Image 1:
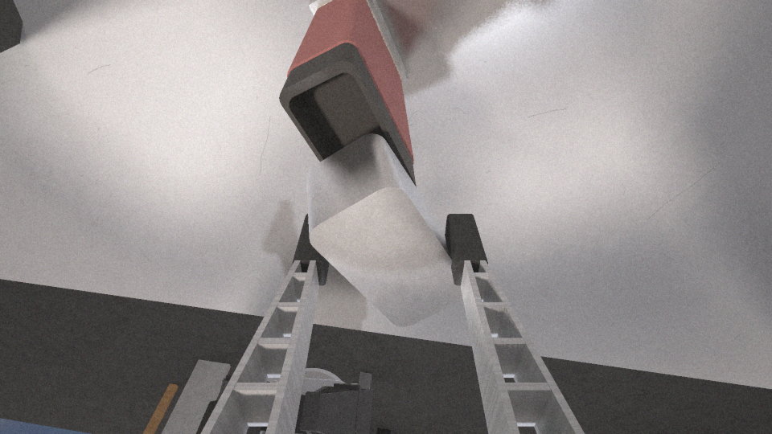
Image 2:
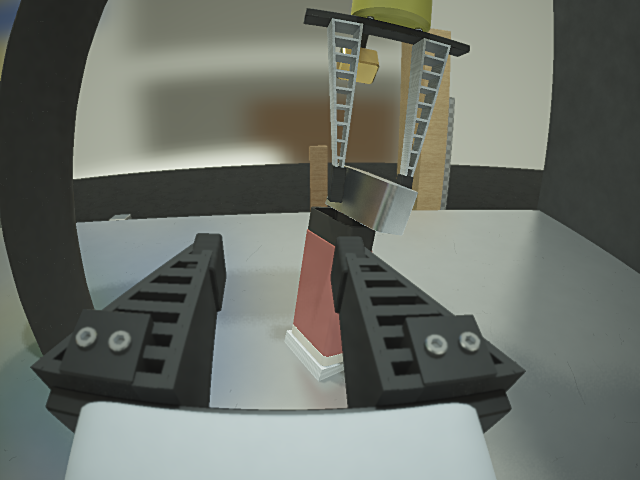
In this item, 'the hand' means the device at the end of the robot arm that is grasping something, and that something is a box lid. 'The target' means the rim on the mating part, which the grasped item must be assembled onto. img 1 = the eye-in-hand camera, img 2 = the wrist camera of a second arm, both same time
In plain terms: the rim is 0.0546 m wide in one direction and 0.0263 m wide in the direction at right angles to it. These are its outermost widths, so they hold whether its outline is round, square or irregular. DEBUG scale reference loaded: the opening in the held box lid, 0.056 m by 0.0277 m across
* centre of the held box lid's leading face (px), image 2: [362, 218]
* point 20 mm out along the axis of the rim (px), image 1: [351, 181]
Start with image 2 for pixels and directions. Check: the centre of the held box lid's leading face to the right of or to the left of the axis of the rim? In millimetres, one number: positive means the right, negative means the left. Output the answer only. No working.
14
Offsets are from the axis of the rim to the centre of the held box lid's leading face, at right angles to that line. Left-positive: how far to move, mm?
14 mm
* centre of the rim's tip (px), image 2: [342, 216]
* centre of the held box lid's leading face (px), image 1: [381, 208]
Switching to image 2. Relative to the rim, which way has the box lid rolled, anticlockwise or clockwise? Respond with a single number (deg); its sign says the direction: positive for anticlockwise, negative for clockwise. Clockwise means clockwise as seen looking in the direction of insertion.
4
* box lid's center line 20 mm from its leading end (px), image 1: [392, 245]
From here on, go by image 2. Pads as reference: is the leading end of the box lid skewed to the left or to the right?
left
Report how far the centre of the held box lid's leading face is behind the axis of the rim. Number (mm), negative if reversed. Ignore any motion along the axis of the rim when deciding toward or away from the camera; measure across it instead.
-19
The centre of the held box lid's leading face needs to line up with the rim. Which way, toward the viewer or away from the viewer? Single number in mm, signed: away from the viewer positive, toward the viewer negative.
19
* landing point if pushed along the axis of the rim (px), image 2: [361, 225]
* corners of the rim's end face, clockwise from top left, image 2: [309, 206], [336, 207], [379, 227], [350, 227]
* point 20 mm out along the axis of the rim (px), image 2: [347, 190]
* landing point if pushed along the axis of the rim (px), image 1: [381, 199]
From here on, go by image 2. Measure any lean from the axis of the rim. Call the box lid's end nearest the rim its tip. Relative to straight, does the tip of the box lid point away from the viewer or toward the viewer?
toward
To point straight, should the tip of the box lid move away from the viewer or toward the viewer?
away
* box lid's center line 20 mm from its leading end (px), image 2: [371, 191]
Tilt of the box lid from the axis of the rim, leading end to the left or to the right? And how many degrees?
8 deg left
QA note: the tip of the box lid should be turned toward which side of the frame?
Right
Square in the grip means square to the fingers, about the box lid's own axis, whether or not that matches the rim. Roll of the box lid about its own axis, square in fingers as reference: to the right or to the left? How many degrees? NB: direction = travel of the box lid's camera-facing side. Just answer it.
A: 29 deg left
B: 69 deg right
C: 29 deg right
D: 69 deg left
C
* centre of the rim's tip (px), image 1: [353, 148]
